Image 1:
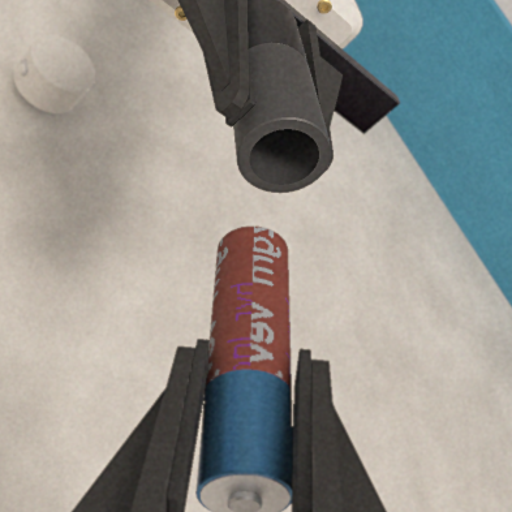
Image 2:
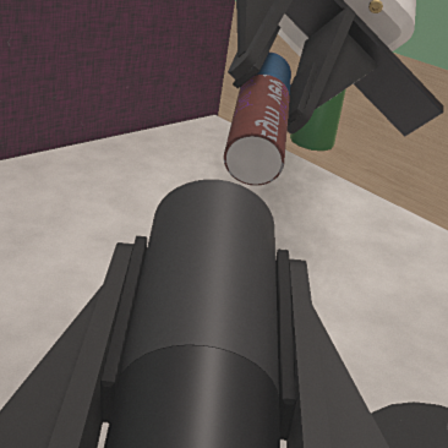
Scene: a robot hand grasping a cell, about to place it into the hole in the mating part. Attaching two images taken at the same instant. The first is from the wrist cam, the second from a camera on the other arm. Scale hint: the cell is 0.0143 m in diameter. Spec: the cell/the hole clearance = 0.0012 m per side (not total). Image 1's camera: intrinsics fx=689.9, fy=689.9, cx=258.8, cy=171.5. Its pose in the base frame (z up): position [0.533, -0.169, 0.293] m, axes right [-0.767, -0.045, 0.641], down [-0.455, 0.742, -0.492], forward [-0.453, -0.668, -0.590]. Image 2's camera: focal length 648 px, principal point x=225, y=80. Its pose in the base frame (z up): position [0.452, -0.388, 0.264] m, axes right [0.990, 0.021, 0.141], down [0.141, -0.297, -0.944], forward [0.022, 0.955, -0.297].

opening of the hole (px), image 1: x=284, y=157
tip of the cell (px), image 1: x=252, y=250
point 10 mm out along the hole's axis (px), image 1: x=289, y=184
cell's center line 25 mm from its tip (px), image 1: x=249, y=353
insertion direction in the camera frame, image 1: [-0.09, -0.63, 0.78]
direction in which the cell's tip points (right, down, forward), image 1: [0.02, -0.62, 0.78]
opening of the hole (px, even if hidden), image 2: x=213, y=226
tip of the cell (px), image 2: x=253, y=160
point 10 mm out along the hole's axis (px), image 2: x=217, y=192
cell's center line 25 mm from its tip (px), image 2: x=261, y=111
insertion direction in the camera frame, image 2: [-0.05, 0.49, -0.87]
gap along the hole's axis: 31 mm
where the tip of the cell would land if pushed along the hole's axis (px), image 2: x=251, y=255
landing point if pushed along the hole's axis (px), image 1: x=242, y=157

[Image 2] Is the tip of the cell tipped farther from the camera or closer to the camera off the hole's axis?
closer

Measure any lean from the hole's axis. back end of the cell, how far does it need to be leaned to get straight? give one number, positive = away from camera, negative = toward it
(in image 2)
-4.0°

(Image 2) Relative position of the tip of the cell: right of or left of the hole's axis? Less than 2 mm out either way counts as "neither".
right

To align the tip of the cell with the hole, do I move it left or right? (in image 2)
left

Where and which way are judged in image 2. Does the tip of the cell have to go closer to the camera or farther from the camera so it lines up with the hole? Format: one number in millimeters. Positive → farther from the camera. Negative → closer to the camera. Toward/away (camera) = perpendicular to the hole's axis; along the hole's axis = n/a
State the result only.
-7

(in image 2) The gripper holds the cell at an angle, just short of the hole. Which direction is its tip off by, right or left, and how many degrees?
Left, 4.4 degrees

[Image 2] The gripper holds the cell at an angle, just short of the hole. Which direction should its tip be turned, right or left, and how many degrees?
Right, 4.4 degrees

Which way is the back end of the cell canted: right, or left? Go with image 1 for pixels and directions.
It's canted left.
